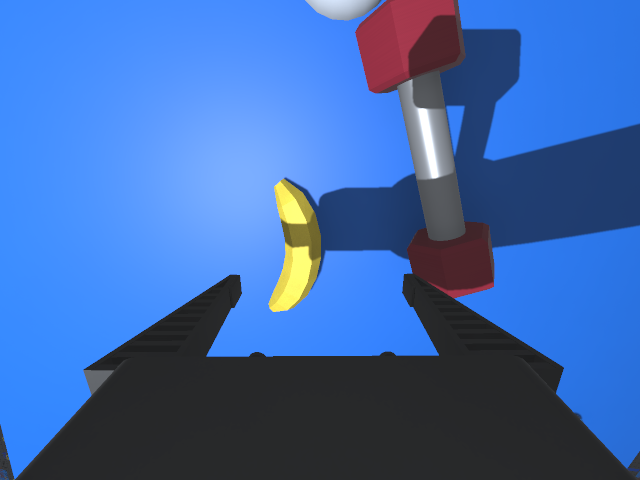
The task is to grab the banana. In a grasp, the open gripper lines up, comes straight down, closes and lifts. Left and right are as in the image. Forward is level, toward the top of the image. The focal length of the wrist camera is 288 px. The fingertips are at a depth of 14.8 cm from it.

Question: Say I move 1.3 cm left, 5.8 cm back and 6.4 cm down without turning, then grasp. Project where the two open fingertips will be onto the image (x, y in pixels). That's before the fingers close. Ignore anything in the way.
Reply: (252, 312) and (357, 312)

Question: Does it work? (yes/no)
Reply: no
